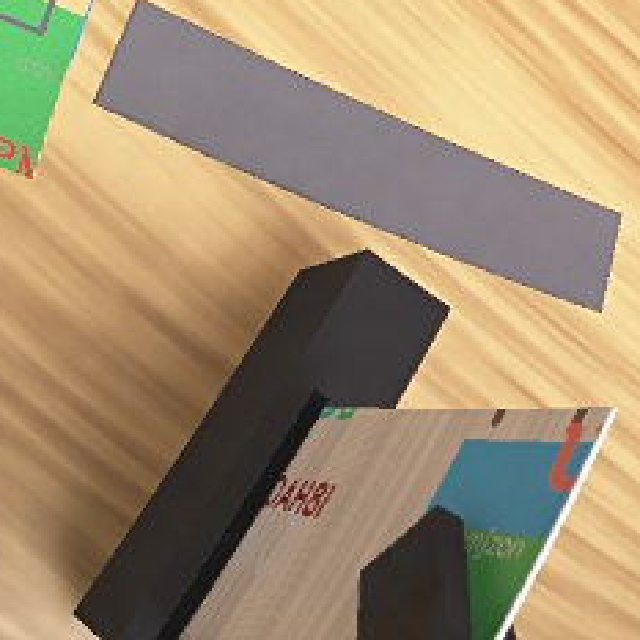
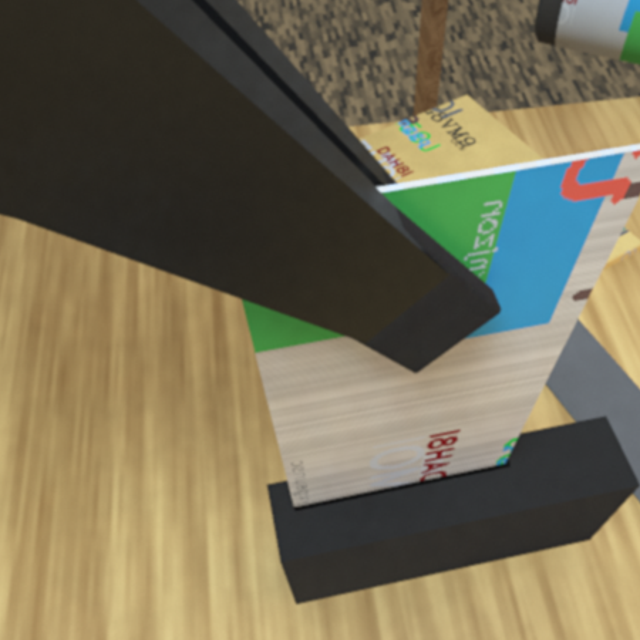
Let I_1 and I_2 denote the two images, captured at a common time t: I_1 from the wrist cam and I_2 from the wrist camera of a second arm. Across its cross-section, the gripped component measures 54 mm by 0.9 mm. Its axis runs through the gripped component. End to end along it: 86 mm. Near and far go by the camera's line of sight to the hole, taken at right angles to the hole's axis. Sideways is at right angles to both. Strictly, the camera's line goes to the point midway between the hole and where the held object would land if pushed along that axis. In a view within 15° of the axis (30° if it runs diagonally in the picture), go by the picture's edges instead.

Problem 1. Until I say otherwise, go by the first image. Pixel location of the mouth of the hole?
(244, 518)
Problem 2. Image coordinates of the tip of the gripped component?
(252, 528)
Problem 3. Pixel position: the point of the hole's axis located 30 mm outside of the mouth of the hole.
(305, 533)
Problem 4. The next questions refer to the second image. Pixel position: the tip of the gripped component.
(400, 483)
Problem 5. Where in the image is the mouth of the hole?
(403, 482)
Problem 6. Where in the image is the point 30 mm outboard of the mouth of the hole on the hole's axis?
(411, 417)
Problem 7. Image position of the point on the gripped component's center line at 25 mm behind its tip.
(408, 433)
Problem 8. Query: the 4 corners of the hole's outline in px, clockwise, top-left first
(292, 499), (506, 455), (511, 466), (295, 510)
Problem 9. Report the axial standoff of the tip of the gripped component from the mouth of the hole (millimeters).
3
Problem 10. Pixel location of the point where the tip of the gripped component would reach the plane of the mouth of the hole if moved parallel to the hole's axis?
(400, 488)
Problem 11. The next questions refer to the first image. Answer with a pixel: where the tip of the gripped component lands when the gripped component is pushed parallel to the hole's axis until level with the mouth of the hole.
(247, 527)
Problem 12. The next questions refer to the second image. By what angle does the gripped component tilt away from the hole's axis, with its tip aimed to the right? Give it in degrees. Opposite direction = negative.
-0.8
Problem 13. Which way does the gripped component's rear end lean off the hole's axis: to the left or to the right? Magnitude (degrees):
0.8° right
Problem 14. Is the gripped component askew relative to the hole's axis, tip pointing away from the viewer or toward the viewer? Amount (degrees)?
2.3° away
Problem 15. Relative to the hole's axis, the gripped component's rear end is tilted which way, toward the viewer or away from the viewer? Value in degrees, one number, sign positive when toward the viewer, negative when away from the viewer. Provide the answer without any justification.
2.3
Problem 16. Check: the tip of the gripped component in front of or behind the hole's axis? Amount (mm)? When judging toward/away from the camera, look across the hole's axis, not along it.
2 mm in front
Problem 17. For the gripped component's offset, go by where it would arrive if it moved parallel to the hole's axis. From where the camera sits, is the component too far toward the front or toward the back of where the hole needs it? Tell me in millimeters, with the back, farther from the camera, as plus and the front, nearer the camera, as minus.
-2 mm
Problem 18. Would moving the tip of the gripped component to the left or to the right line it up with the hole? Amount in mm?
1 mm right
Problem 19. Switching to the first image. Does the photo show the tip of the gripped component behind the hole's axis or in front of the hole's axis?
Behind
